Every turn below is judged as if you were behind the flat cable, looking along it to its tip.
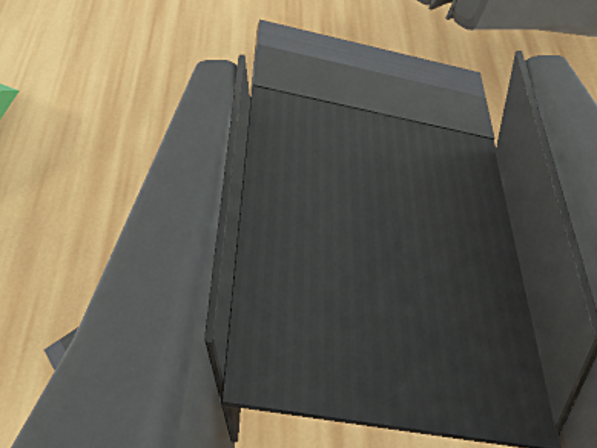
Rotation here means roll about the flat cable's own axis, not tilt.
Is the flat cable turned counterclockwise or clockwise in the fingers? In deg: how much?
clockwise, 19 degrees
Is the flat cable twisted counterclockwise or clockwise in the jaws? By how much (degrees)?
clockwise, 19 degrees
